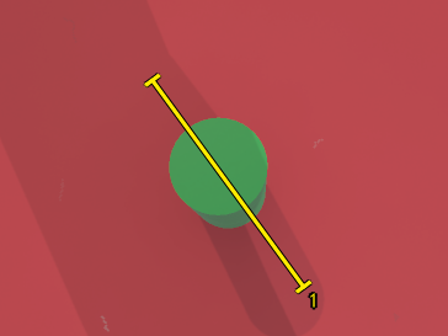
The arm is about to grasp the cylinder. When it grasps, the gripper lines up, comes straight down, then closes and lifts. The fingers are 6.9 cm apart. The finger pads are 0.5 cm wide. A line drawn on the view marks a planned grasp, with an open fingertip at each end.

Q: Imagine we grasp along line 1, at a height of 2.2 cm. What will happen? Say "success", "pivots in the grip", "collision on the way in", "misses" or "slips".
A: success
